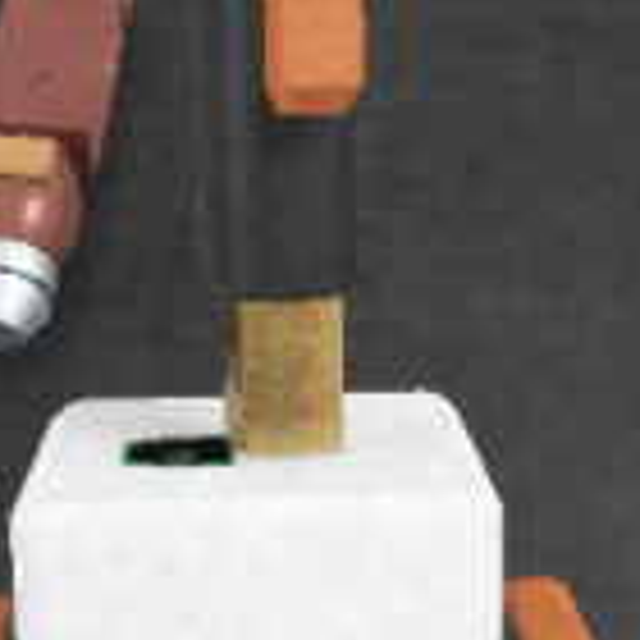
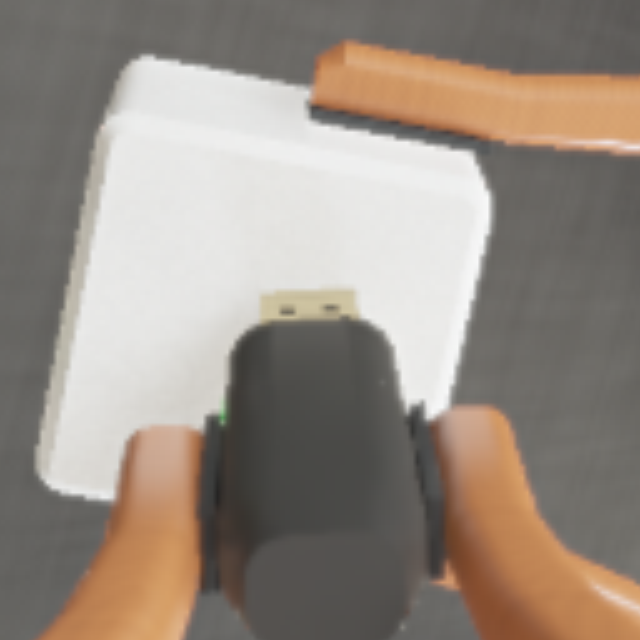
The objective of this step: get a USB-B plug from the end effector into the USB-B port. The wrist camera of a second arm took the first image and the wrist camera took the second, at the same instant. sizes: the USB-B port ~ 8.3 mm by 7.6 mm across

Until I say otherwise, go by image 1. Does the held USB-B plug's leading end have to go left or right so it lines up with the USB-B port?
left
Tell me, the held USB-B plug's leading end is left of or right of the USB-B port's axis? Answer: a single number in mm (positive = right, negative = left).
8
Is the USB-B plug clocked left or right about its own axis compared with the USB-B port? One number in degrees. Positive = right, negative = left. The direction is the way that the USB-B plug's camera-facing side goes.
15
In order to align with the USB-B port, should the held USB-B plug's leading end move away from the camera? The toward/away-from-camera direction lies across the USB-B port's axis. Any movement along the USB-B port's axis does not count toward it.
yes
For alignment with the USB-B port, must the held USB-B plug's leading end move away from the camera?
yes
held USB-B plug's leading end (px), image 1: (281, 445)
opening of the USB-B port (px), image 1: (178, 451)
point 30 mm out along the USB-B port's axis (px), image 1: (165, 49)
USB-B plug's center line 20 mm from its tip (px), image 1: (275, 178)
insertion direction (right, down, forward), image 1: [0.02, 0.98, 0.19]
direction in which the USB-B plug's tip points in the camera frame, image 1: [0.02, 0.98, 0.19]
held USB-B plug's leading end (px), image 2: (309, 330)
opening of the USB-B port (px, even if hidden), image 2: (276, 411)
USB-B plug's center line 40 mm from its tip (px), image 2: (321, 528)
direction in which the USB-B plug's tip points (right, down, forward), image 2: [-0.06, -0.22, 0.97]
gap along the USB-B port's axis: 1 mm
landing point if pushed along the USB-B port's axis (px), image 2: (309, 327)
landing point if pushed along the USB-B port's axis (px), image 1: (282, 453)
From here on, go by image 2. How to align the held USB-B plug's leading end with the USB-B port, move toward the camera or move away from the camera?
away
